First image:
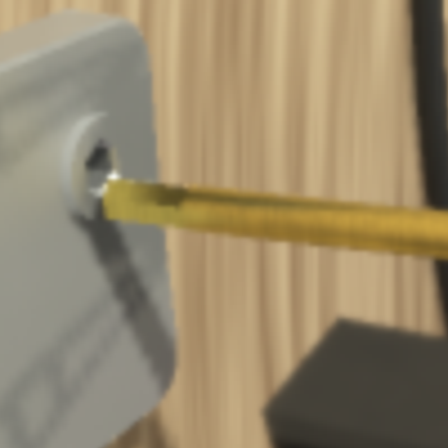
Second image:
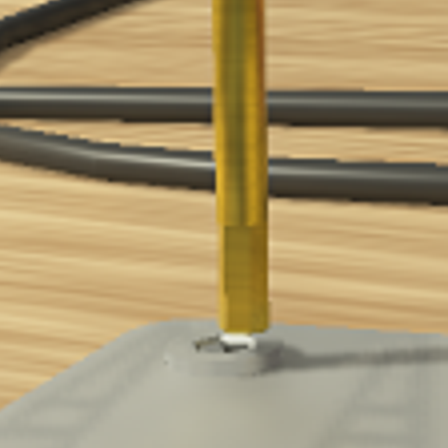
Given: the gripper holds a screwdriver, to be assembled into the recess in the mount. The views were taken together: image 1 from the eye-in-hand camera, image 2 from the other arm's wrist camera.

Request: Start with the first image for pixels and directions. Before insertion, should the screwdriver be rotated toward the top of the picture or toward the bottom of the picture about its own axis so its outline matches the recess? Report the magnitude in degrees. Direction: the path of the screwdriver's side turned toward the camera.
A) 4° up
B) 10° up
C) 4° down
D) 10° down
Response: B
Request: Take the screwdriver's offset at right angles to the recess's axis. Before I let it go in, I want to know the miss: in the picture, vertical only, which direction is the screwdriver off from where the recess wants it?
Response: Down
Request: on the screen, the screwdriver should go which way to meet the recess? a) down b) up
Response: b
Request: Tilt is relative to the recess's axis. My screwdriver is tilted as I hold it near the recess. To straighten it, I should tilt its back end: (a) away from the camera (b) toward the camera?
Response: b
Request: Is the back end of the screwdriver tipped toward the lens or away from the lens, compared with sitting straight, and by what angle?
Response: Away from the lens, 7°
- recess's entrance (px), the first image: (102, 168)
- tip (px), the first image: (111, 198)
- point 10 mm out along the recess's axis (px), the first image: (176, 183)
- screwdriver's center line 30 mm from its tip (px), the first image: (367, 227)
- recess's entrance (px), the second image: (224, 343)
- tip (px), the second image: (244, 331)
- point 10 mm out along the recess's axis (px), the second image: (217, 238)
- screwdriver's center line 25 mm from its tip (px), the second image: (239, 56)
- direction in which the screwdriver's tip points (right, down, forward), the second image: [0.04, 0.99, 0.16]
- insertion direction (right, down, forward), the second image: [0.11, 0.96, 0.27]
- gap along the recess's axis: 2 mm
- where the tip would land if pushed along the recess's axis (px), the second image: (245, 348)
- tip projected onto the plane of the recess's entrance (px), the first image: (99, 195)
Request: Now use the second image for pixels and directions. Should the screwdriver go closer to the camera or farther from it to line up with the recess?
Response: Farther
